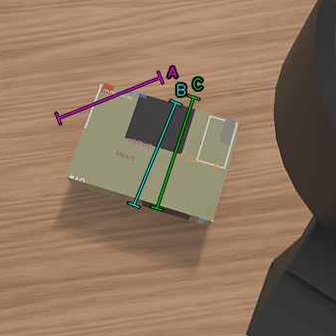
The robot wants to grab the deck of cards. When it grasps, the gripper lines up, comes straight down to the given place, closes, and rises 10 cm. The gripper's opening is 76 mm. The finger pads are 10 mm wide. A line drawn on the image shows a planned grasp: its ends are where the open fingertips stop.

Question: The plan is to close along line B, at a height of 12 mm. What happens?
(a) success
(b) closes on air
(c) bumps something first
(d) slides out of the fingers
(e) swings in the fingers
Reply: a
